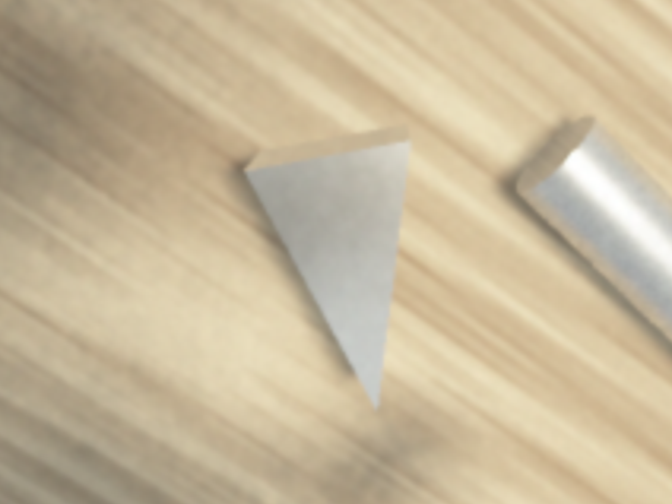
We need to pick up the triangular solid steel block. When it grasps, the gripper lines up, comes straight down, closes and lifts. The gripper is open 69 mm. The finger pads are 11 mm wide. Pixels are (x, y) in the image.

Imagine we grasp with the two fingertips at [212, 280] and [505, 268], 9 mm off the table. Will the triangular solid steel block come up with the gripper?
Yes.
